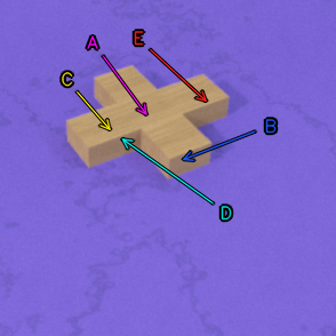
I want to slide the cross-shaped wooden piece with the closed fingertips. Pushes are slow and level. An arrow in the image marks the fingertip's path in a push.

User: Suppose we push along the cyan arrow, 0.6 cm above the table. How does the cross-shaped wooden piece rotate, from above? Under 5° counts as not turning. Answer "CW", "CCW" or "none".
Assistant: CW

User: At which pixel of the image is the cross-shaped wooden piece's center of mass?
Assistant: [149, 118]

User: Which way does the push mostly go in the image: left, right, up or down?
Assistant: left

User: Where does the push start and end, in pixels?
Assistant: From [212, 203] to [122, 139]
